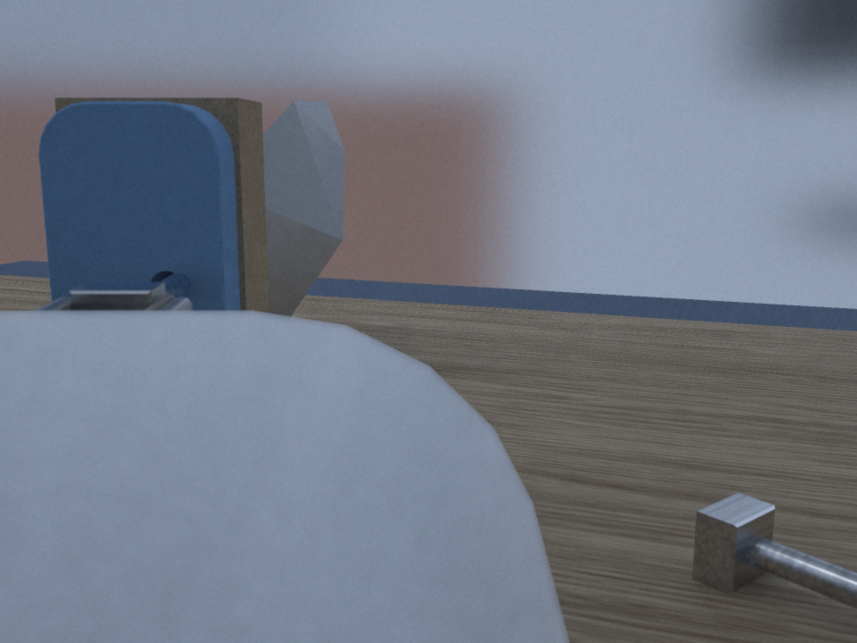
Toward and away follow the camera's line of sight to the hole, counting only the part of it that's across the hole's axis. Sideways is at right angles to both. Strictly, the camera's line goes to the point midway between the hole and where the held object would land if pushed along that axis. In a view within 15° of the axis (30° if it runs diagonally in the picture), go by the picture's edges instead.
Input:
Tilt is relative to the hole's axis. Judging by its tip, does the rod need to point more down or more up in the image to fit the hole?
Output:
down
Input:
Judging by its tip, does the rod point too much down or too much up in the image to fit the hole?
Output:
up
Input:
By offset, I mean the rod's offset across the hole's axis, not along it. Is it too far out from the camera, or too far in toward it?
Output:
Too far in toward the camera, 3.8 mm.
